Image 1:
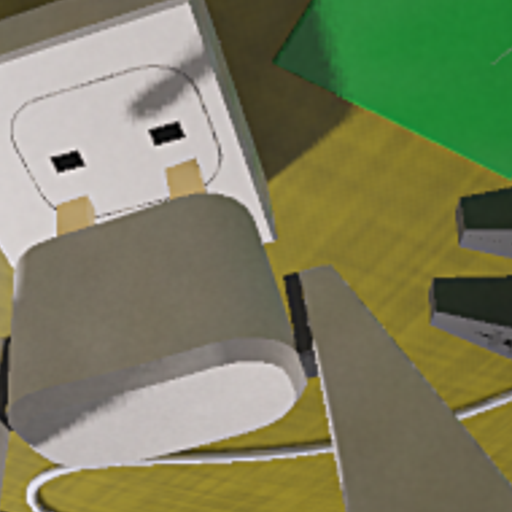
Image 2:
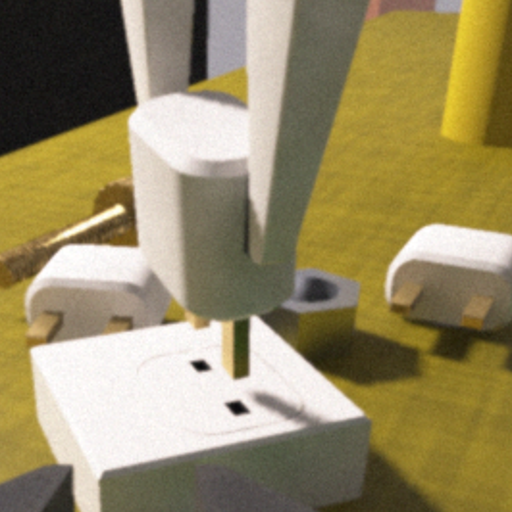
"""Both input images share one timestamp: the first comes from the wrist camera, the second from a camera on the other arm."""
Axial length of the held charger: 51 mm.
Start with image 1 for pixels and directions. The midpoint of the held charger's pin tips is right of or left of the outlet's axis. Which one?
Right
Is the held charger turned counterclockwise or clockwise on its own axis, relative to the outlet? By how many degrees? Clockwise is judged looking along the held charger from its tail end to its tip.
0 degrees
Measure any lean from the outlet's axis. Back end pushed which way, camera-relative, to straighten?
Toward the camera.
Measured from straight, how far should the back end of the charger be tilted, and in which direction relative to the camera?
2°, toward the camera
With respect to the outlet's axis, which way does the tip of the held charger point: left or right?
Left
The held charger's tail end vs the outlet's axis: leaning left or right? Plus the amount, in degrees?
Right, 7 degrees
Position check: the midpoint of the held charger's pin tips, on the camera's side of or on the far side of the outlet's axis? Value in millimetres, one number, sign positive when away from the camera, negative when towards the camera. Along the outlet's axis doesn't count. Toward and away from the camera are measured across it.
0.7
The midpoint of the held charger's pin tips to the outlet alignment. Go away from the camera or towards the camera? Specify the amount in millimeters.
Towards, 0.7 mm
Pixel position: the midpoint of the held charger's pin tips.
x=128, y=187
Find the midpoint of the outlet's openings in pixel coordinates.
x=116, y=148
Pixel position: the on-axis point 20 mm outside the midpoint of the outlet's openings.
x=109, y=210
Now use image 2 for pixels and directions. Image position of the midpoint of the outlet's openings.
x=218, y=385
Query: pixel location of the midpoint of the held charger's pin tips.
x=216, y=347
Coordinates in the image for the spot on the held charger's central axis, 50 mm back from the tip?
x=210, y=127
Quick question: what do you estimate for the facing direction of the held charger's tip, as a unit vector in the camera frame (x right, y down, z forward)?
[0.06, 0.76, 0.64]
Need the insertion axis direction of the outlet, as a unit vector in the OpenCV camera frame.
[0.01, 0.84, 0.55]
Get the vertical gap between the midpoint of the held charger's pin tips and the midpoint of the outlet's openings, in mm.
11.8 mm
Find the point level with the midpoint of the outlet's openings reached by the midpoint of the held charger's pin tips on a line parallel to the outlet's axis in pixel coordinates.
x=214, y=392
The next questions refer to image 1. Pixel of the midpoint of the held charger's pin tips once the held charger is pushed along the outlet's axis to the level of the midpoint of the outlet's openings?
x=131, y=152
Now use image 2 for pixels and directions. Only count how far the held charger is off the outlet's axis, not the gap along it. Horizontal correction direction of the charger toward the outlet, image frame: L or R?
R
